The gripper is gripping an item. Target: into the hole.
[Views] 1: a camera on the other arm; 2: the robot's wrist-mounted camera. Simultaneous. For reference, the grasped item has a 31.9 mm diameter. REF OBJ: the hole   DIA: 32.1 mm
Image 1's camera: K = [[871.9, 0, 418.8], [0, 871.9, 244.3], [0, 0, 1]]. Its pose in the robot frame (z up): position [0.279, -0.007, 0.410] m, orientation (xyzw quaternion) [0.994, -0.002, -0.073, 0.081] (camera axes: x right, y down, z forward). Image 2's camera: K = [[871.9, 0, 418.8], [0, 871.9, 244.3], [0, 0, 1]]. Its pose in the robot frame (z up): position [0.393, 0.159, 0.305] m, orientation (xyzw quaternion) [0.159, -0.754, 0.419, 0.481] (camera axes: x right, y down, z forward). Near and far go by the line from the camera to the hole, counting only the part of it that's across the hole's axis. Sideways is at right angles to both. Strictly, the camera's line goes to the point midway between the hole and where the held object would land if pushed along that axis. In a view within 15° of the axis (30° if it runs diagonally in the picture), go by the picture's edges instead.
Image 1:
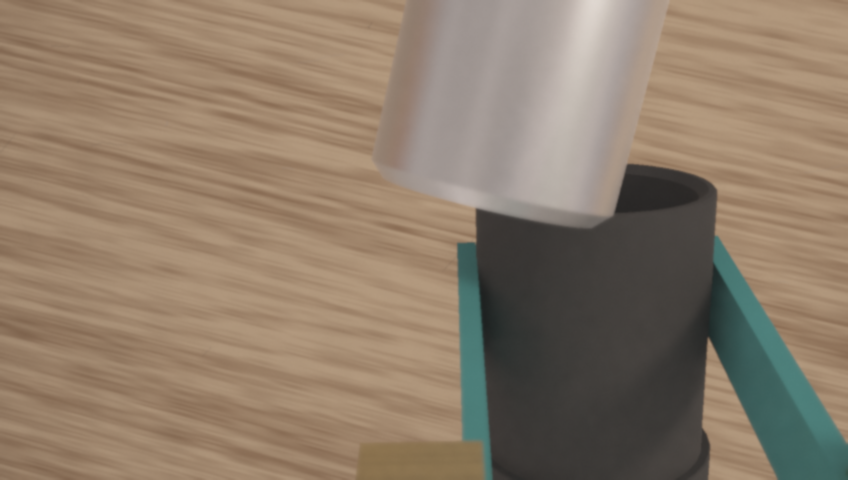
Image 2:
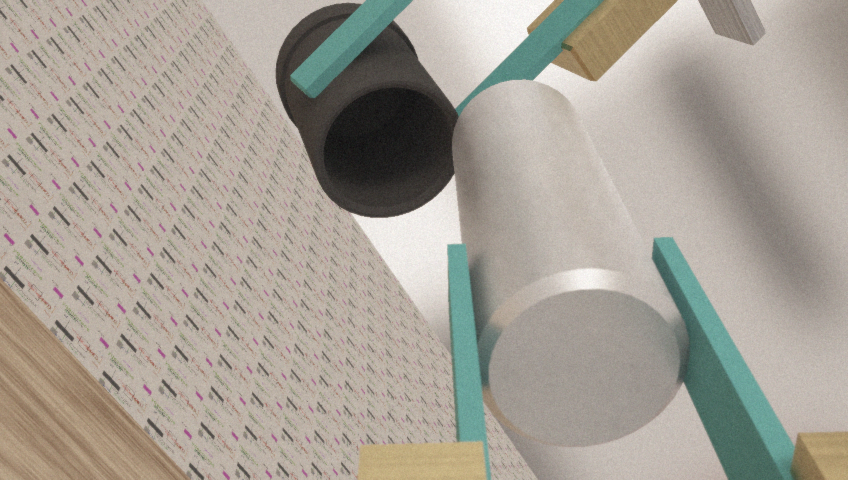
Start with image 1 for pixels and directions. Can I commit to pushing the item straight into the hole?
Not yet. Swing the item's tail end 13 degrees left and 10 degrees toward the camera, pivoting on its leading end. Move the item 0.015 m right and 0.027 m away from the camera. Then push it straight in.
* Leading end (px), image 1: [487, 200]
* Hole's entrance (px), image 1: [593, 185]
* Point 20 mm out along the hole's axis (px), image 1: [596, 56]
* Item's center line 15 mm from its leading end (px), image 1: [515, 86]
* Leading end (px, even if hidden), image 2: [516, 140]
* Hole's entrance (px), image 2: [390, 152]
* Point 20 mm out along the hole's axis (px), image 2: [412, 192]
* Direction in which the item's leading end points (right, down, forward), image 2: [0.00, -0.46, 0.89]
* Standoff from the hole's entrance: 0.004 m
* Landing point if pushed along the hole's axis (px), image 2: [510, 133]
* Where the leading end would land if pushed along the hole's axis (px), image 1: [487, 232]
